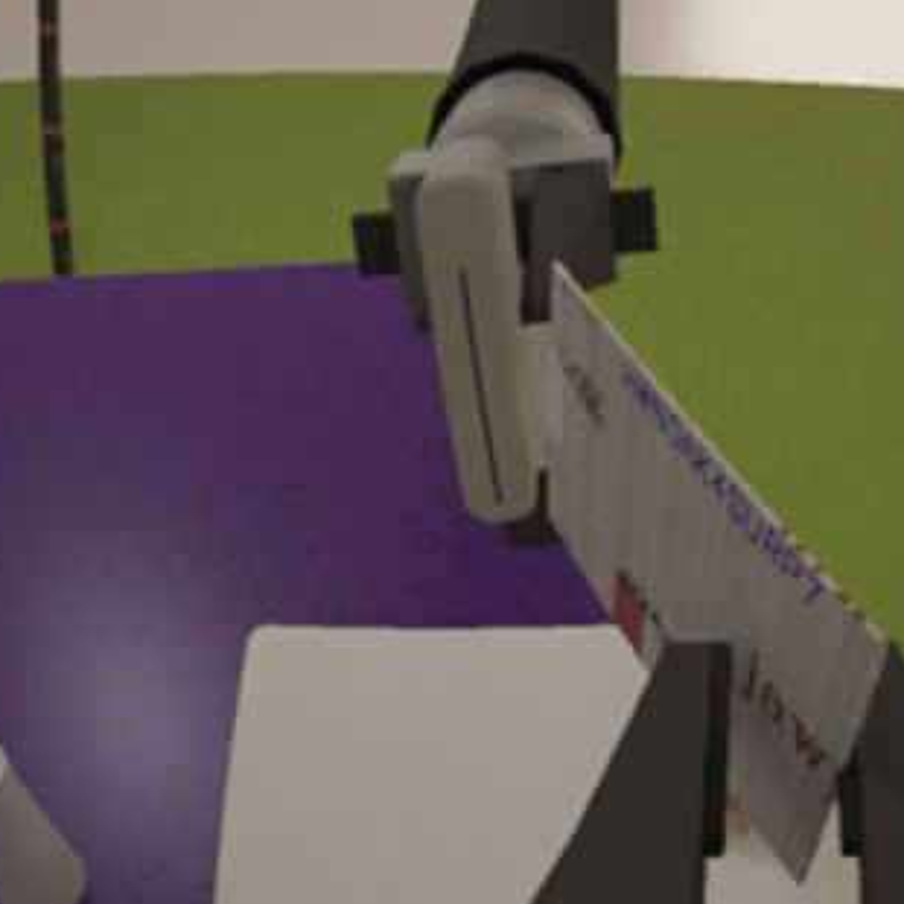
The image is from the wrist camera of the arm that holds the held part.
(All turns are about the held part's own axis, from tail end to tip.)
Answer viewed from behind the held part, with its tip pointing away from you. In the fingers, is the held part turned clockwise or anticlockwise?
clockwise
